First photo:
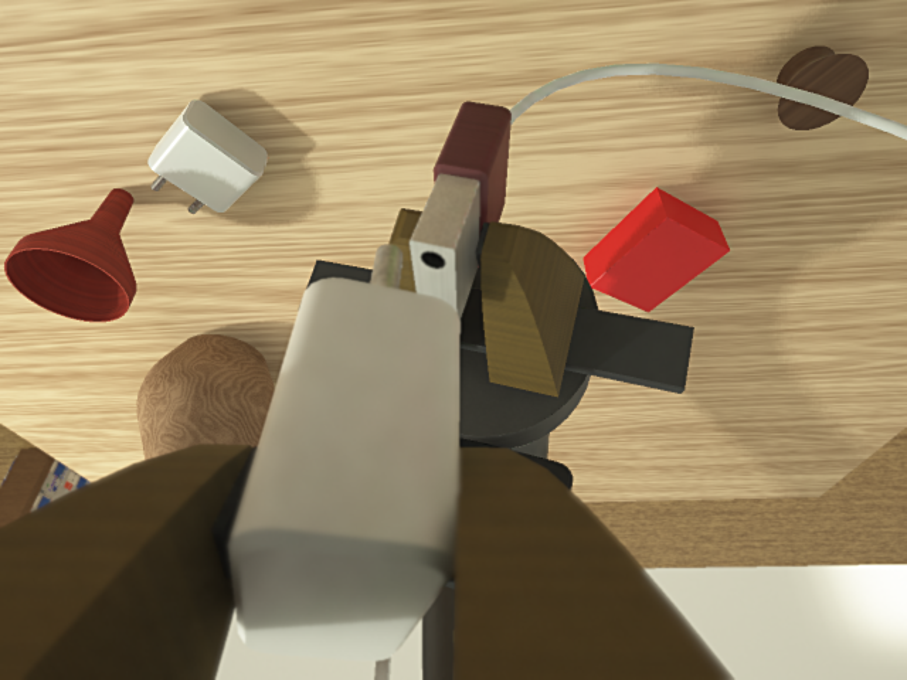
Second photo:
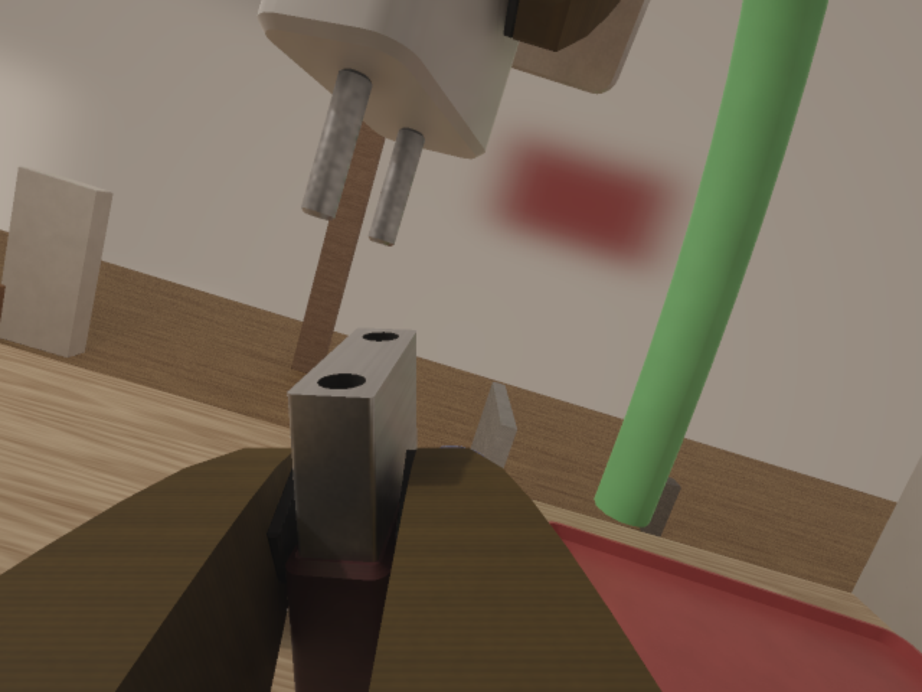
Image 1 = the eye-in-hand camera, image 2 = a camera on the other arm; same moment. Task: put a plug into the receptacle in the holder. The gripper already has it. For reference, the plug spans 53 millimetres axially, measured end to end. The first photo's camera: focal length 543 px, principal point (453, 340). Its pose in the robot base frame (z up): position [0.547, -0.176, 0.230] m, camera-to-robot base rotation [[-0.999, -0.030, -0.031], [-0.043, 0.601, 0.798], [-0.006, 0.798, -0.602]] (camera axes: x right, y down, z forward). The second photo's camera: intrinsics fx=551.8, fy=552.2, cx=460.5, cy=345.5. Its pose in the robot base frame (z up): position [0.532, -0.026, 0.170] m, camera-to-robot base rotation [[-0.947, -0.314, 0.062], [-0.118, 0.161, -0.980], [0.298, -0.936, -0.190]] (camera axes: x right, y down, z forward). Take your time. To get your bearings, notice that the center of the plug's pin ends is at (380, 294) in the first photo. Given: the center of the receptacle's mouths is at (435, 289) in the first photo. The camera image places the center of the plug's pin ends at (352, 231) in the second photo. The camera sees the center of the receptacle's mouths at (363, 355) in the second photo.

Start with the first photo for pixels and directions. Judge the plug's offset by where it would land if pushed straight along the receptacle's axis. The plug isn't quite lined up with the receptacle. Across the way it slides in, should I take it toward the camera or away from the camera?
away
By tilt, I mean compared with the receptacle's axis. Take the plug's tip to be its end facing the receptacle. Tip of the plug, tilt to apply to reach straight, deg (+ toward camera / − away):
16°
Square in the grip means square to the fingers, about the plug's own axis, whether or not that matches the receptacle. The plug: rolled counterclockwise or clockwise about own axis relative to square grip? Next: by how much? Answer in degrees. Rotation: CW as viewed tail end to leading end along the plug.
Clockwise, 14°
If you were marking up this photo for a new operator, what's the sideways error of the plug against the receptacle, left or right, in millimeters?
Left, 9.4 mm
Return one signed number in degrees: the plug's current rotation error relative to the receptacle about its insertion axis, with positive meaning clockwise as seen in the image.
14
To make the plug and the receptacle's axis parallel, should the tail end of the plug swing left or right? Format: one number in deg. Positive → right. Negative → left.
-11
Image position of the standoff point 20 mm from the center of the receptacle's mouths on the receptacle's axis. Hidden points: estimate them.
(405, 369)
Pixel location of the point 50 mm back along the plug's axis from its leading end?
(334, 590)
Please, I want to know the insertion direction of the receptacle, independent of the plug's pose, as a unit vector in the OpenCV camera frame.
[0.28, -0.82, 0.50]
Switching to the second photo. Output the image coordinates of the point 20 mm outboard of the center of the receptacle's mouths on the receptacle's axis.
(359, 188)
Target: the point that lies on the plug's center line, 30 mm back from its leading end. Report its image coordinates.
(412, 22)
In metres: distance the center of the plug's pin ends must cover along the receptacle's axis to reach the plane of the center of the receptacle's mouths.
0.0140 m
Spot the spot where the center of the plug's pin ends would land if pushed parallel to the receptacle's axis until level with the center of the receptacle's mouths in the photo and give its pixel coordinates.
(355, 326)
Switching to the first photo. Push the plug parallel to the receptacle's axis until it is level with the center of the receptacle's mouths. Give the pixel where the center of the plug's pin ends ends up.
(405, 236)
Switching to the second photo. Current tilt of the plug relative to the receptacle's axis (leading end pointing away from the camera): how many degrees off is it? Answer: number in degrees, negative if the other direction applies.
-7
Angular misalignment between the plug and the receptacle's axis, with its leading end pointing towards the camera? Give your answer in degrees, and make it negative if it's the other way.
7
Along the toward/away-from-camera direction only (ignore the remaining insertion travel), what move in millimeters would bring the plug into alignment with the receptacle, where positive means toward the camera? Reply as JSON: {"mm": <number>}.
{"mm": 15.6}
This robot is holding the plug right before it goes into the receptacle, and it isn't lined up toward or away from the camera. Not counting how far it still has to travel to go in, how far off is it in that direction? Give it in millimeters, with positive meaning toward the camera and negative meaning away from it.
-15.6 mm
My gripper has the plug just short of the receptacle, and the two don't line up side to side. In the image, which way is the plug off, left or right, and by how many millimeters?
Left, 1.0 mm
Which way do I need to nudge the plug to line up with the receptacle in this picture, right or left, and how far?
Right, 1.0 mm
